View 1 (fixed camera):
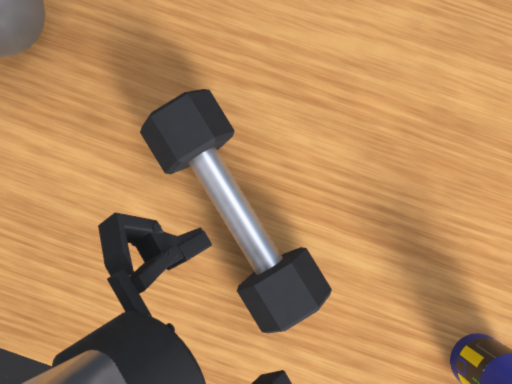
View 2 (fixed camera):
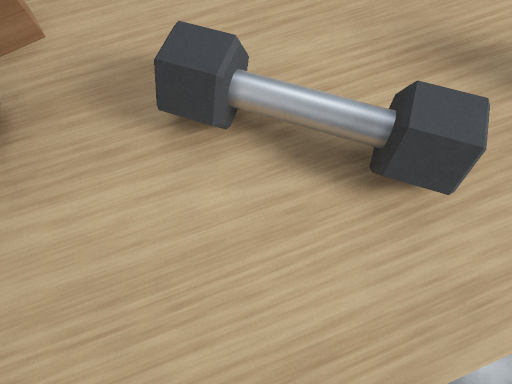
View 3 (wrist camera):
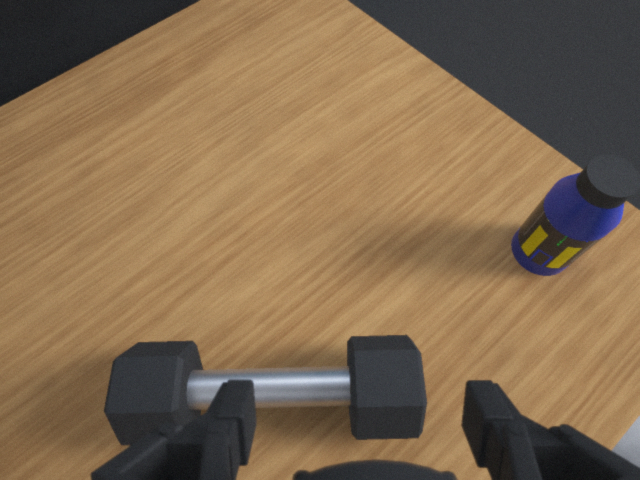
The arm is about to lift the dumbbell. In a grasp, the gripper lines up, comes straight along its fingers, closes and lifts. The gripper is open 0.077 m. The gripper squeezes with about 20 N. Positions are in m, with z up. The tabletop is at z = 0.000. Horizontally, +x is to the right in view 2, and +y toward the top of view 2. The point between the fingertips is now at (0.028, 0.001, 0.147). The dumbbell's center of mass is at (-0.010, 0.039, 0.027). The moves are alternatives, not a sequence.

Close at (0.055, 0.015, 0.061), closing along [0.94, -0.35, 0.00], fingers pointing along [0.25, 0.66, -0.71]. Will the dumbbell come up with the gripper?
No

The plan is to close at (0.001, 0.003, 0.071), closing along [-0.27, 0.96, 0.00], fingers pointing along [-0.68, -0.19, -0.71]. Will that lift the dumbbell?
No

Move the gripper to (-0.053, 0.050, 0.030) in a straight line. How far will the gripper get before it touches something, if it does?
About 0.110 m

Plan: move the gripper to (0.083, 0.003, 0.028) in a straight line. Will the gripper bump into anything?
Yes

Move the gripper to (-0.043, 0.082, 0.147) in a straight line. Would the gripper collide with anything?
No
